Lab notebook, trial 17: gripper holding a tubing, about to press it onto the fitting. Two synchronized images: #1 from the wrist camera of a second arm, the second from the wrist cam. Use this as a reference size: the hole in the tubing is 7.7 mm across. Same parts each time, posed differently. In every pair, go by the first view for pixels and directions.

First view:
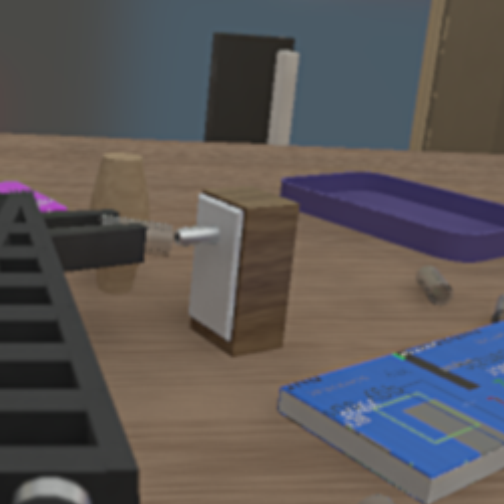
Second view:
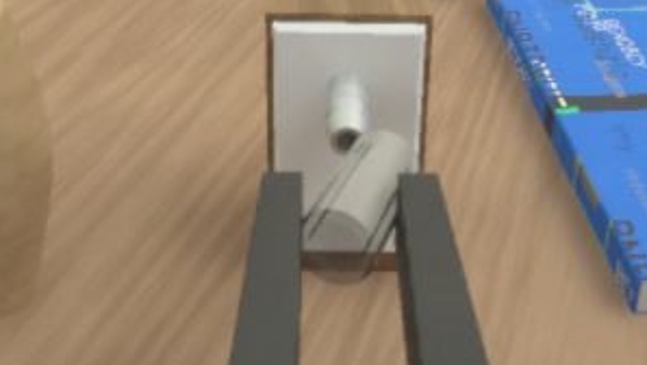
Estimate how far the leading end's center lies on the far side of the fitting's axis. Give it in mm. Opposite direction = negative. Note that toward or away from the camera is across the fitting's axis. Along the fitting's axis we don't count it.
-5.9
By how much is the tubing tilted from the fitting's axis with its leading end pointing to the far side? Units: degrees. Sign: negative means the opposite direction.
-14.8
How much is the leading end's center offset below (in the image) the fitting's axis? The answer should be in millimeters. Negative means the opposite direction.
0.8
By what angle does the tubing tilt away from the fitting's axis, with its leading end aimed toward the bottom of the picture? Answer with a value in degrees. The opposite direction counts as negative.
13.1
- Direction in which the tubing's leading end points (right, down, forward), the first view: [0.96, 0.14, 0.25]
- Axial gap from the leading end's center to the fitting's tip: 7.3 mm

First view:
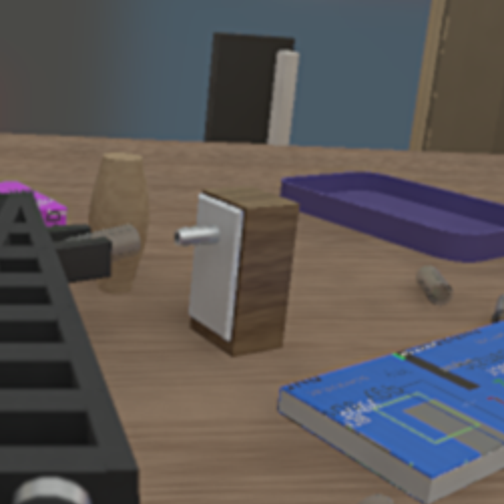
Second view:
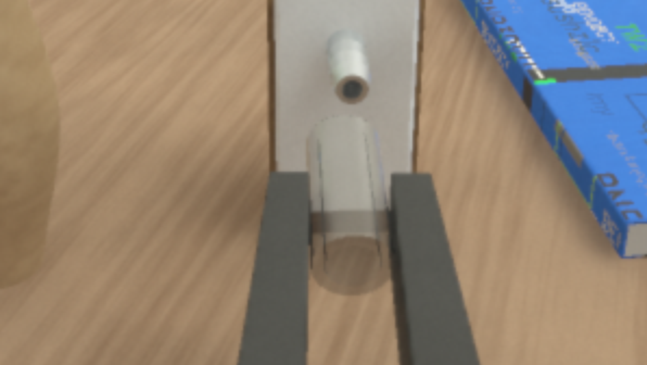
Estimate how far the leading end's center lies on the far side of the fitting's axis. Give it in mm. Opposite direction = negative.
2.6
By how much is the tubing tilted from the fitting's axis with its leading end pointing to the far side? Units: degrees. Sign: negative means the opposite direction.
-2.9
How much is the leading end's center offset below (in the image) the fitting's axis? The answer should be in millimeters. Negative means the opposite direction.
-0.9
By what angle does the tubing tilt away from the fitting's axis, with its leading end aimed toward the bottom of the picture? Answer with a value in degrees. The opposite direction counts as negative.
-8.0
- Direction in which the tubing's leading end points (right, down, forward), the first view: [0.86, -0.21, 0.46]
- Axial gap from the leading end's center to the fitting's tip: 16.7 mm
